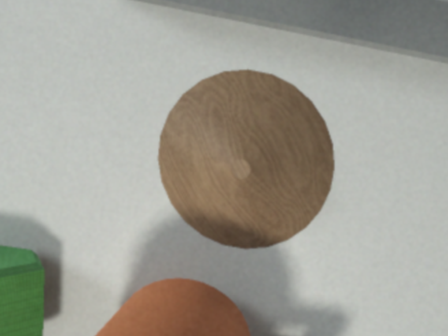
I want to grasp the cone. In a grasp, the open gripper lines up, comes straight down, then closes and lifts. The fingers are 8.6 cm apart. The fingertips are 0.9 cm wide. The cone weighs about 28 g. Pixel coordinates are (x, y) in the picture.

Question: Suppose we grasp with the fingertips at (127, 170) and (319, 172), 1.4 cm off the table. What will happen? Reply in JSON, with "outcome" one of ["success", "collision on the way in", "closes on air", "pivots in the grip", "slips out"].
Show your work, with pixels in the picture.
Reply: Way in: clear.
The fingers overlap it by 0.9 cm from their tips.
They meet a corner or a slope.
That's too steep for friction to hold.
Answer: {"outcome": "slips out"}
